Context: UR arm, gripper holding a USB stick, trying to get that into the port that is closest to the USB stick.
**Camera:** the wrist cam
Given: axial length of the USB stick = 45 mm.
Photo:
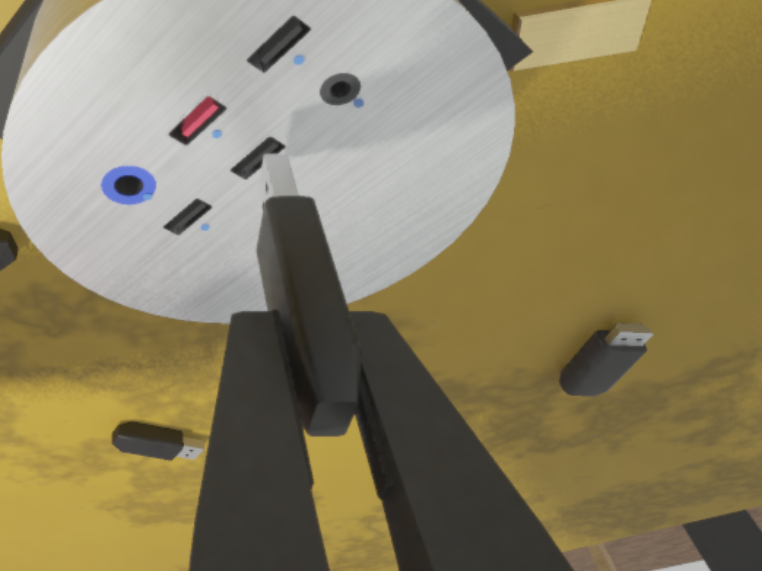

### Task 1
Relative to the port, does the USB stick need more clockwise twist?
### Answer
Yes.
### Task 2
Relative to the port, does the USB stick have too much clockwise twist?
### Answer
No.
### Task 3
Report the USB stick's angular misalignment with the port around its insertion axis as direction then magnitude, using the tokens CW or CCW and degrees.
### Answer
CCW 37
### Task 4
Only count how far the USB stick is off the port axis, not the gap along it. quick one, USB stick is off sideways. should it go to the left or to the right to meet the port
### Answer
to the left
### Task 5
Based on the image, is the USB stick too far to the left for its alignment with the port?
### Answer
No
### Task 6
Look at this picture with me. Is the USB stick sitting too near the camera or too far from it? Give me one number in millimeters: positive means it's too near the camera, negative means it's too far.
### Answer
+3.3 mm
